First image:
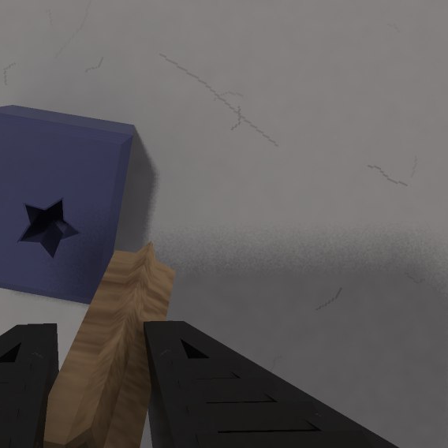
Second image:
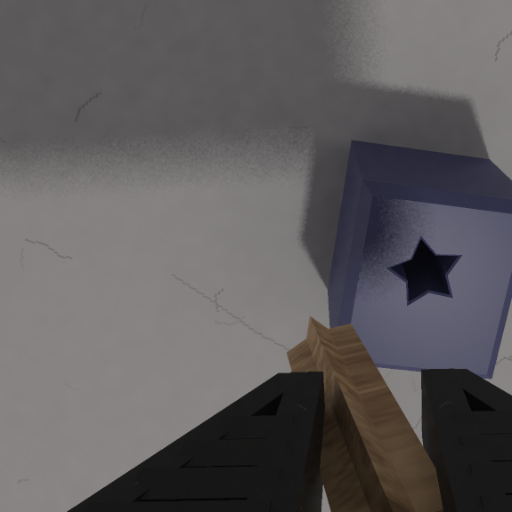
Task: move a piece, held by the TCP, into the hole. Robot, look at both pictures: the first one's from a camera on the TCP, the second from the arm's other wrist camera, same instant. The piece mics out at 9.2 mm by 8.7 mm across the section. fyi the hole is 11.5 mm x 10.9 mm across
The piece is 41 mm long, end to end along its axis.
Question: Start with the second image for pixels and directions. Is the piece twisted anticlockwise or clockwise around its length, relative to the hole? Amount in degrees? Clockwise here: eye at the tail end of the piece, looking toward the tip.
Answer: 11 degrees anticlockwise
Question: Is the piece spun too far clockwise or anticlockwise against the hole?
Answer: anticlockwise
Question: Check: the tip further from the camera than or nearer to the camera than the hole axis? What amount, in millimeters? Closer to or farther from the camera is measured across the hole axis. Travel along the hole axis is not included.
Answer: 4 mm nearer
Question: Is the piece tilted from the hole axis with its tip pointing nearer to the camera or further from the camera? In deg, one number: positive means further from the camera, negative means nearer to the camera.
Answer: +6
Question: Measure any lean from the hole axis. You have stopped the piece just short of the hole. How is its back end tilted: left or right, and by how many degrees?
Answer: Right, 10°
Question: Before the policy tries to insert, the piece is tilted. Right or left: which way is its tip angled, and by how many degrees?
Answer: Left, 10 degrees
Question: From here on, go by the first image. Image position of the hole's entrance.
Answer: (47, 227)
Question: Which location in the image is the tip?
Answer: (142, 267)
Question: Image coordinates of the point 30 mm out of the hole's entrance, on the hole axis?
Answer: (14, 279)
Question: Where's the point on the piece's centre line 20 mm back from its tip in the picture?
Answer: (118, 341)
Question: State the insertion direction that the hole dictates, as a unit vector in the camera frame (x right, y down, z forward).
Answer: [0.09, -0.13, 0.99]
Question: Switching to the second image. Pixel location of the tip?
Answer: (322, 346)
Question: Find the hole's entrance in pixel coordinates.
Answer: (425, 273)
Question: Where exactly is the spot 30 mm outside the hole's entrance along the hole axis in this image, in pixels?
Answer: (466, 372)
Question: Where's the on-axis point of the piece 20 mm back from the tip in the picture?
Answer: (353, 418)
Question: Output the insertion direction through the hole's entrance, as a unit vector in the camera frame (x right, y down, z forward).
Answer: [-0.06, -0.29, 0.95]
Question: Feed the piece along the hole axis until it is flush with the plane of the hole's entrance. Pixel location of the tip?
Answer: (320, 275)
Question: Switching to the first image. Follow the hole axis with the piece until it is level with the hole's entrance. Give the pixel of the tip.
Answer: (141, 230)
